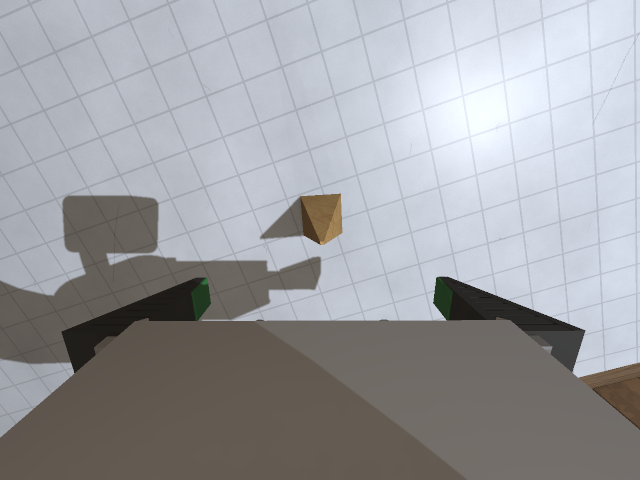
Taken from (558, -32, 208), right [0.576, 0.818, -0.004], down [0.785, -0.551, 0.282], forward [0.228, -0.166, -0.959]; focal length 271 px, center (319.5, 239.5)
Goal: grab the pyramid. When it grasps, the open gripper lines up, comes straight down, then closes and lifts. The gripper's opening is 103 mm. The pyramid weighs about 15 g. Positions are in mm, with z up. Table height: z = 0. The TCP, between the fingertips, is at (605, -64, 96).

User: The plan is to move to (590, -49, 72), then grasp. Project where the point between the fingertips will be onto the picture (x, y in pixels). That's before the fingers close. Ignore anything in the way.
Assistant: (329, 234)

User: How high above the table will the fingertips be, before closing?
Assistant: 72 mm

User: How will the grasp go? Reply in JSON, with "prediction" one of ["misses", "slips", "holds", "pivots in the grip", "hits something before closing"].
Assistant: {"prediction": "holds"}

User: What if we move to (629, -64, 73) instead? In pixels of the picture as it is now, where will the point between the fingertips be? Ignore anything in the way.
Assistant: (346, 304)

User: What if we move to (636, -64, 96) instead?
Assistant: (359, 338)
